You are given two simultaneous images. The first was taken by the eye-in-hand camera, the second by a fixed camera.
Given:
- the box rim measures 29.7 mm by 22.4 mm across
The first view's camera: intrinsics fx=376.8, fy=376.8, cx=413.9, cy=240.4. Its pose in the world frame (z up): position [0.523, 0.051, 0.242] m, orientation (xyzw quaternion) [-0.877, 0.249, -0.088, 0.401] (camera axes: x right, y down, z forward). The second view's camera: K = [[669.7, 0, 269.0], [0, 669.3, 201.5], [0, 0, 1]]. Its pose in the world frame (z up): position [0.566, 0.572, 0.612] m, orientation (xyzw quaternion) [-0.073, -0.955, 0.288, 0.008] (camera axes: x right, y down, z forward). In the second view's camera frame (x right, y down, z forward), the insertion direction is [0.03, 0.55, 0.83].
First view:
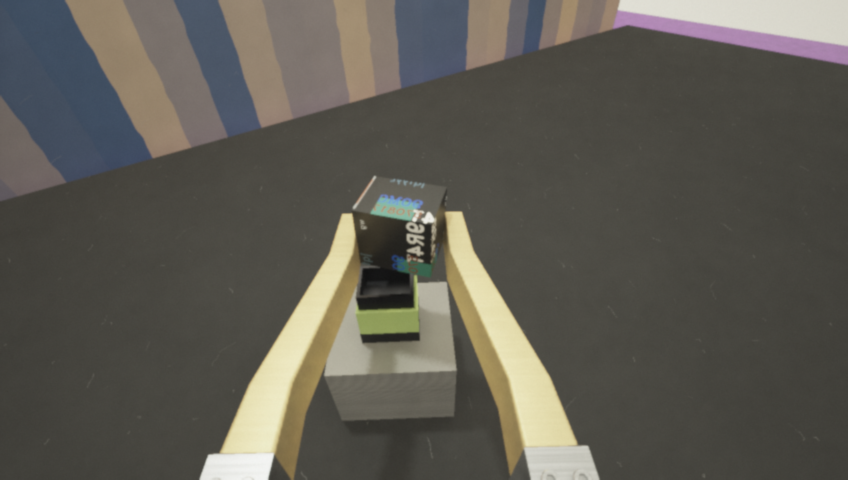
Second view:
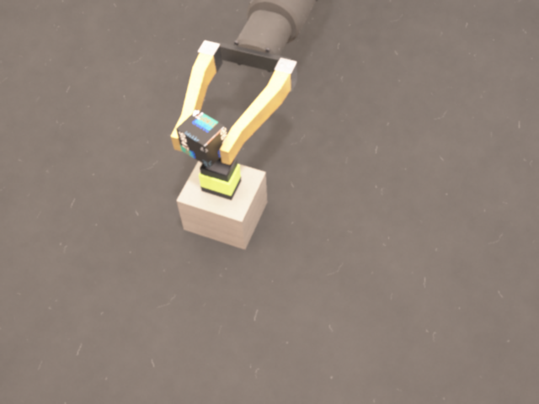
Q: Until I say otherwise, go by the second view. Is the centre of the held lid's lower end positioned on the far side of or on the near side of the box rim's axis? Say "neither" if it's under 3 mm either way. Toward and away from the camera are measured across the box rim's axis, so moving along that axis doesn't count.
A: far side
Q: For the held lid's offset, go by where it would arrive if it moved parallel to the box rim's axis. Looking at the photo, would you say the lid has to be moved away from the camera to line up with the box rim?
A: No
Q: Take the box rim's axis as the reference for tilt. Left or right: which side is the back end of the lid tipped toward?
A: Left
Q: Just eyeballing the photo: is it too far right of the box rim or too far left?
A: It's too far left.
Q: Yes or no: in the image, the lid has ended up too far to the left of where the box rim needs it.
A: Yes
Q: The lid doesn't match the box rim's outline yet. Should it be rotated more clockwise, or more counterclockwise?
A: It should be rotated more counterclockwise.
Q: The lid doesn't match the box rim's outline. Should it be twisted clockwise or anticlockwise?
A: anticlockwise
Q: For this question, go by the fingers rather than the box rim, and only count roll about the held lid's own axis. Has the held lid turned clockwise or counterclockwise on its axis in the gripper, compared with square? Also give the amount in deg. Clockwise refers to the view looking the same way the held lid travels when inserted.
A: clockwise, 17 degrees
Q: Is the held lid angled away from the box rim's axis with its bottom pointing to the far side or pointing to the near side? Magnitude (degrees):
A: near side, 1 degree
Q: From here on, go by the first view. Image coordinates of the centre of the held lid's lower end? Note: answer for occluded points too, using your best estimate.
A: [403, 250]
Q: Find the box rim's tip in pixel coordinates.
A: [385, 280]
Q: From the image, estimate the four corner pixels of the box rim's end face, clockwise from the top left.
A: [359, 266], [413, 264], [413, 295], [355, 297]
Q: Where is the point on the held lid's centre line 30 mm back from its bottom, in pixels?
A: [401, 202]
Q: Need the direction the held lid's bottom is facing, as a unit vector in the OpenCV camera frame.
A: [0.01, 0.75, 0.66]
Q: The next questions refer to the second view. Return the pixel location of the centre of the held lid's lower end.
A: [205, 149]
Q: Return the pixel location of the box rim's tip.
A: [218, 163]
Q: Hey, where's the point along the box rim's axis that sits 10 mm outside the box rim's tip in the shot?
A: [217, 157]
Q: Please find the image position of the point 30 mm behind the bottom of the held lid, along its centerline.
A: [200, 128]
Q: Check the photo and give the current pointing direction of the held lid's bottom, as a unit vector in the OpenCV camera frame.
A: [0.06, 0.56, 0.82]
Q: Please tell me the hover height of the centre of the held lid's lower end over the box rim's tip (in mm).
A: 19.0 mm
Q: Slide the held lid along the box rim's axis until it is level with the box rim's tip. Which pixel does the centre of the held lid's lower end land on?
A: [207, 161]
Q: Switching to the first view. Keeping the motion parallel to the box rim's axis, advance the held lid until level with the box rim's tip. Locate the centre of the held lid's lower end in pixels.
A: [405, 276]
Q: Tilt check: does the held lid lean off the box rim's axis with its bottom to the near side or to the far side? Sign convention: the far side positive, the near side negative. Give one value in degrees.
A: 0
